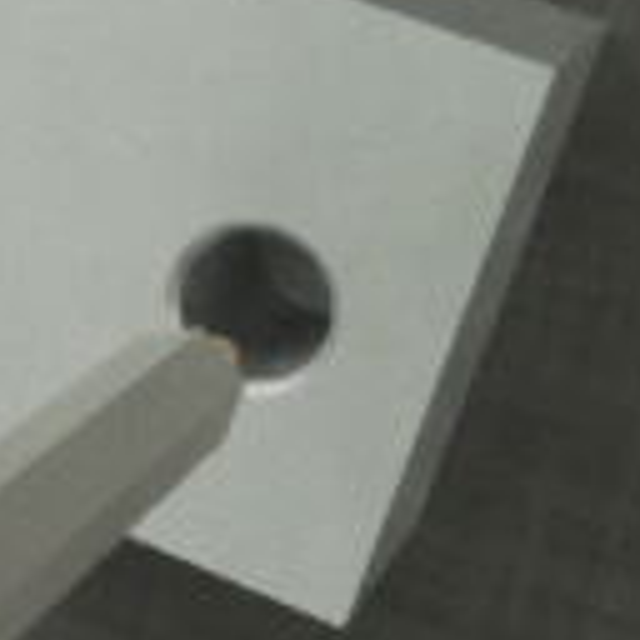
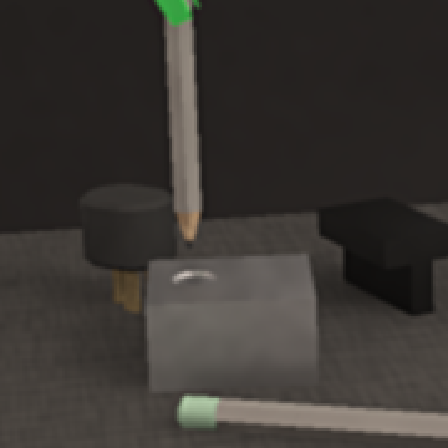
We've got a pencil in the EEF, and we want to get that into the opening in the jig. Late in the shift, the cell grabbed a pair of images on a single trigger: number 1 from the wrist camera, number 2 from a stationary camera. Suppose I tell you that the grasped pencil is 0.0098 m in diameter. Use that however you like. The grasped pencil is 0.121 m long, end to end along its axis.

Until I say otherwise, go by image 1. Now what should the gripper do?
It's lined up and straight, so push it straight in.
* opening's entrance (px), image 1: [251, 309]
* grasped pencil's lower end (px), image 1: [230, 347]
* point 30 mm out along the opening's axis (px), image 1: [143, 398]
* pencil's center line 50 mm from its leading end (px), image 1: [16, 526]
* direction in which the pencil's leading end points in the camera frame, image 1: [0.42, -0.18, 0.89]
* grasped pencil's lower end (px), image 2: [189, 249]
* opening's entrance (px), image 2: [194, 278]
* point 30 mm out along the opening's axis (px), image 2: [190, 191]
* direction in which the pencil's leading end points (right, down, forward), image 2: [0.04, 0.96, 0.28]
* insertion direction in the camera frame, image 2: [0.04, 0.96, 0.27]
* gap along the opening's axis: 10 mm
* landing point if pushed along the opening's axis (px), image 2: [191, 278]
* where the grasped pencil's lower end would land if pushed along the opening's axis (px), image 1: [263, 319]

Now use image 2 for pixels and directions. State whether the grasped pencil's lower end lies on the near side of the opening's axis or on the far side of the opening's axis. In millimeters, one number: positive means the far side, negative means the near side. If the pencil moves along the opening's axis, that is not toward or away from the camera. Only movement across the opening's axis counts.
0
